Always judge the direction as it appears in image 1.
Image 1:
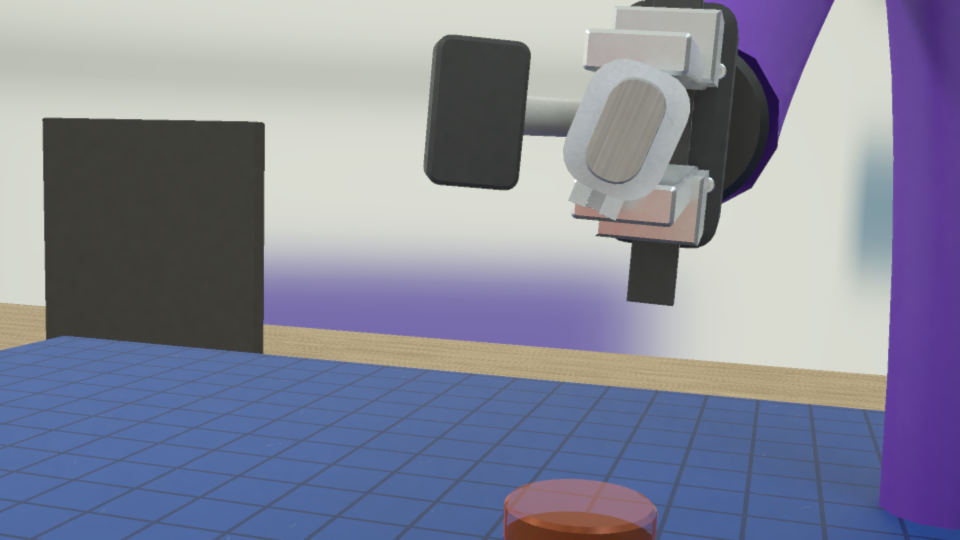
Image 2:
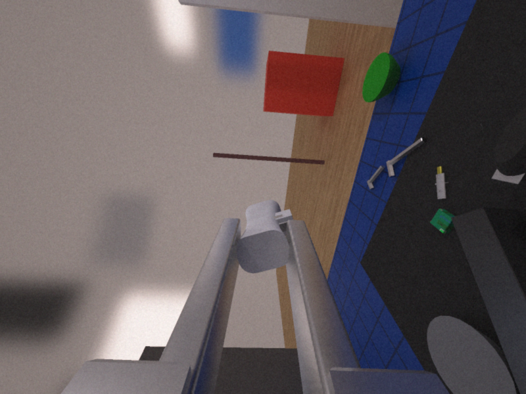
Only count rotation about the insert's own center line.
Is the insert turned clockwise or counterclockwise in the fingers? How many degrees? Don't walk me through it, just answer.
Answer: 19 deg clockwise
